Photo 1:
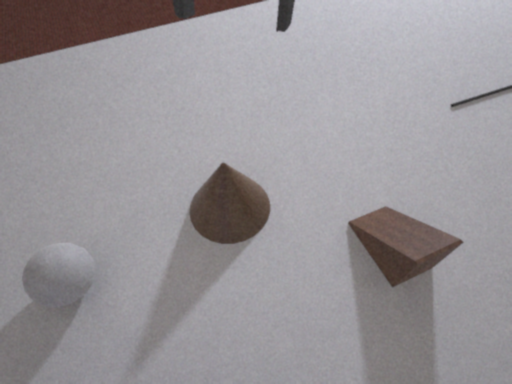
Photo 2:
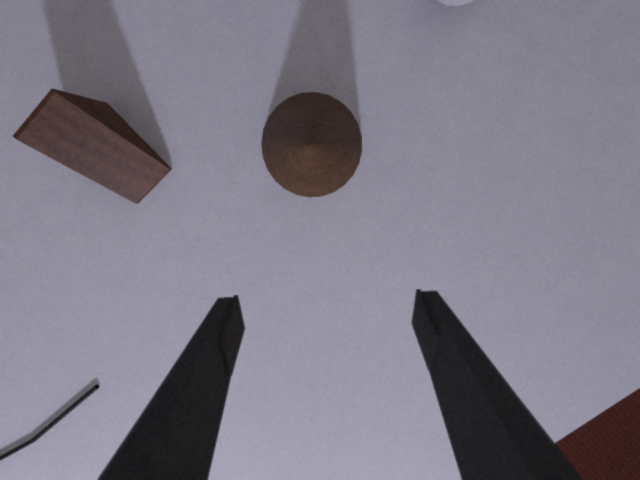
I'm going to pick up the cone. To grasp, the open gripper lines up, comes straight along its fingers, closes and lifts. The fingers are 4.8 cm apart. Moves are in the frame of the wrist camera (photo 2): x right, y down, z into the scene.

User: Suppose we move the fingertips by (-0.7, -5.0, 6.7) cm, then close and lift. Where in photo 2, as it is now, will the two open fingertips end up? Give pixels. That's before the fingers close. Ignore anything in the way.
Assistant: (262, 180) and (359, 177)

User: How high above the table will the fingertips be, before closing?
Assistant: 2.5 cm

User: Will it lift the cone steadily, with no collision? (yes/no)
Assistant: no
